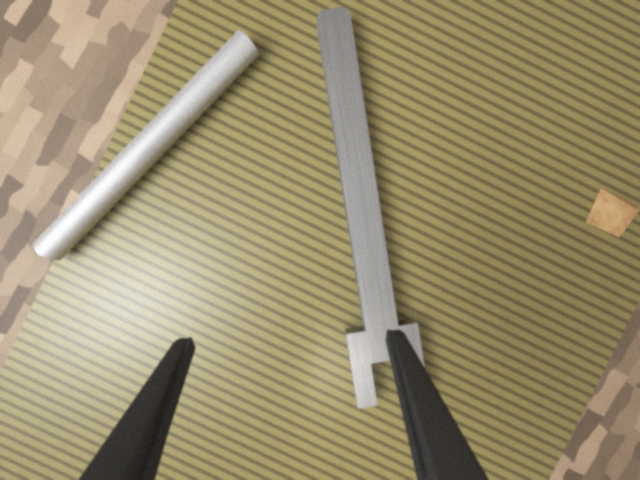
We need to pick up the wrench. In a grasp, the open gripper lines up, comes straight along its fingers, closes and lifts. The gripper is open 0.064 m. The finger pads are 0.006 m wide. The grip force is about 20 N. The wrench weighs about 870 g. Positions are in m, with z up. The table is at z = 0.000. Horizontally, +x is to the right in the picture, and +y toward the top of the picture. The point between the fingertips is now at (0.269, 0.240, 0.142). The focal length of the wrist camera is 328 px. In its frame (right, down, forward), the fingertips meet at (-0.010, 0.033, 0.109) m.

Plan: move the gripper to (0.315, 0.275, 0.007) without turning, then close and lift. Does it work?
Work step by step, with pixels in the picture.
Open fingertips: (323, 234) and (409, 231)
Their height above the table: 0.007 m
Way in: clear.
The fingers overlap it by 0.011 m from their tips.
Width at the pads: 0.024 m
Once gripped, the pads press on it about 5° from head-on.
Weight: about 870 g
Center of mass: (364, 226)
The pads can hold that.
Answer: Yes.

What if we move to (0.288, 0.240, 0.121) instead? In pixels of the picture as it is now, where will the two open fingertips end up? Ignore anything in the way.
(263, 324) and (423, 318)

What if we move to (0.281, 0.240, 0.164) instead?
(211, 368) and (448, 358)
